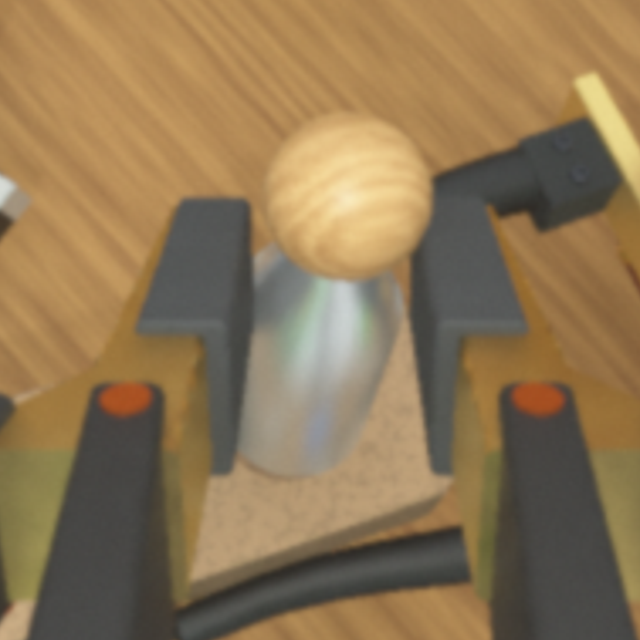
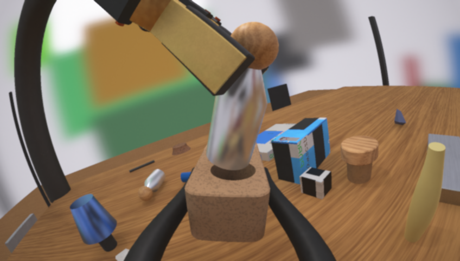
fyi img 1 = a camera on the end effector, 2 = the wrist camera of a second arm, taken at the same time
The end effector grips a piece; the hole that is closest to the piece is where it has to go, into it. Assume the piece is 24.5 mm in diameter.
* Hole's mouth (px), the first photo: (288, 408)
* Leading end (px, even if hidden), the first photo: (294, 411)
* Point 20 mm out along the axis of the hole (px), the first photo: (283, 380)
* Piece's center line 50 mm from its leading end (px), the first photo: (337, 235)
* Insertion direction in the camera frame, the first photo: [0.00, 0.42, 0.91]
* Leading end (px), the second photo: (228, 156)
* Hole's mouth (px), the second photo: (233, 169)
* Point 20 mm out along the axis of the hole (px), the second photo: (233, 135)
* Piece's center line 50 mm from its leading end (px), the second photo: (249, 63)
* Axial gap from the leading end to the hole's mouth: 8 mm
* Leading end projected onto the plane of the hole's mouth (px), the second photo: (228, 169)
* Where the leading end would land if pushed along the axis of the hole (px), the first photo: (295, 421)
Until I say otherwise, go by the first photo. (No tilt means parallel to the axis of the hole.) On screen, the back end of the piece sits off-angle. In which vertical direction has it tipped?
Up
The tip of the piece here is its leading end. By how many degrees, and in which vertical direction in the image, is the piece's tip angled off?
15° down
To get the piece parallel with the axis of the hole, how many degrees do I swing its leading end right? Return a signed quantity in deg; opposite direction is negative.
8
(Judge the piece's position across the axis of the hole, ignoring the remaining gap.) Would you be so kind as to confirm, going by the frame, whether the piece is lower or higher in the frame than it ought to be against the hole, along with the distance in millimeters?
Lower, 2 mm
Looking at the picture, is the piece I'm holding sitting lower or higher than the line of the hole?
lower
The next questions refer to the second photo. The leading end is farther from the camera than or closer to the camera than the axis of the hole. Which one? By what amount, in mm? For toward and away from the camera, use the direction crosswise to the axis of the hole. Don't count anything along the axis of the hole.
0 mm
